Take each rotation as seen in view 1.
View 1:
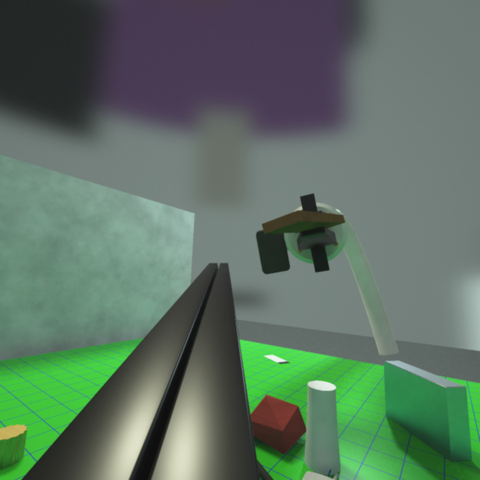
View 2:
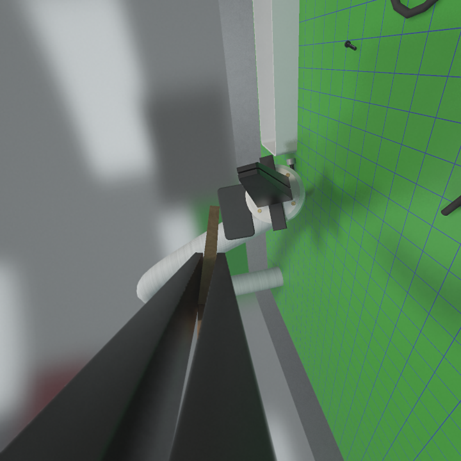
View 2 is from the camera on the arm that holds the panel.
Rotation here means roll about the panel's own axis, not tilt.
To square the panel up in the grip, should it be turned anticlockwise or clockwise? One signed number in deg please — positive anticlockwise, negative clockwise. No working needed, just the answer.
-5
